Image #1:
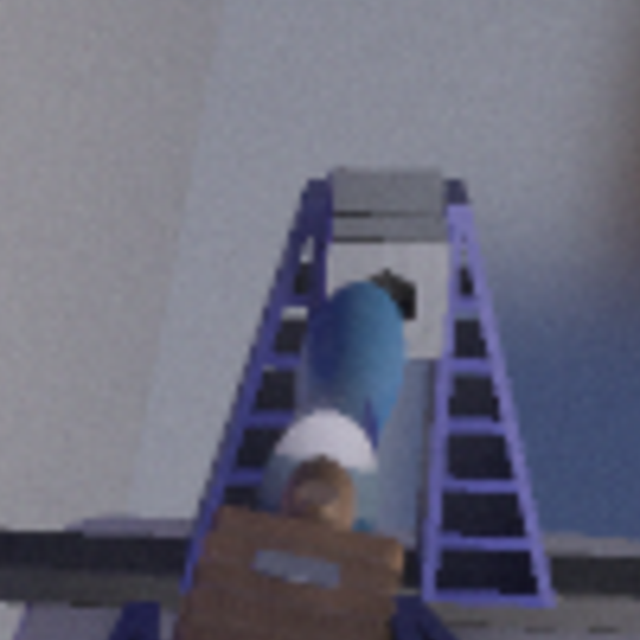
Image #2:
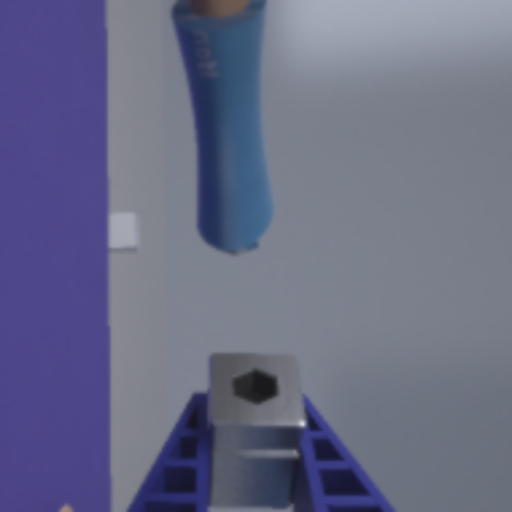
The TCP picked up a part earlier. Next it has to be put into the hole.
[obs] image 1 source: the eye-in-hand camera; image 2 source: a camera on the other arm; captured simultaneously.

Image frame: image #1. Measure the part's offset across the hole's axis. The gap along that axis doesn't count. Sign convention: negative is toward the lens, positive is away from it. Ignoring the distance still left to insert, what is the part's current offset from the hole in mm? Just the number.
-6.4
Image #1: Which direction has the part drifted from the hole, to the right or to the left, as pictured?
It has drifted to the left.
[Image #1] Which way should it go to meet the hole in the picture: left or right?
Right
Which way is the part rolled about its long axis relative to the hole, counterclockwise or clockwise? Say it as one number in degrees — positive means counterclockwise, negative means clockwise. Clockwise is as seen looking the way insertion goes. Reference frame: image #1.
-6
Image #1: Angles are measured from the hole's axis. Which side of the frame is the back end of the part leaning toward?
Left
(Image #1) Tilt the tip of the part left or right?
Left
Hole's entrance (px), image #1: [384, 301]
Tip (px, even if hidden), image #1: [356, 344]
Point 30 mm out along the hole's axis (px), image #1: [389, 428]
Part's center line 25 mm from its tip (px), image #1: [327, 467]
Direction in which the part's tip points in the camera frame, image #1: [0.23, -0.55, 0.81]
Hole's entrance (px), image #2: [255, 385]
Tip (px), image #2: [237, 242]
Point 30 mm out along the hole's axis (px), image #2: [270, 224]
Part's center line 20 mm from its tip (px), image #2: [227, 107]
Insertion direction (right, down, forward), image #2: [0.00, 0.74, 0.67]
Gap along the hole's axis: 23.1 mm
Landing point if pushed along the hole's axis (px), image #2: [231, 359]
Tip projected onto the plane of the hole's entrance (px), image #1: [356, 253]
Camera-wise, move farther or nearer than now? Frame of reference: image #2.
Nearer
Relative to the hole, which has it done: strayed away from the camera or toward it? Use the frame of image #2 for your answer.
away
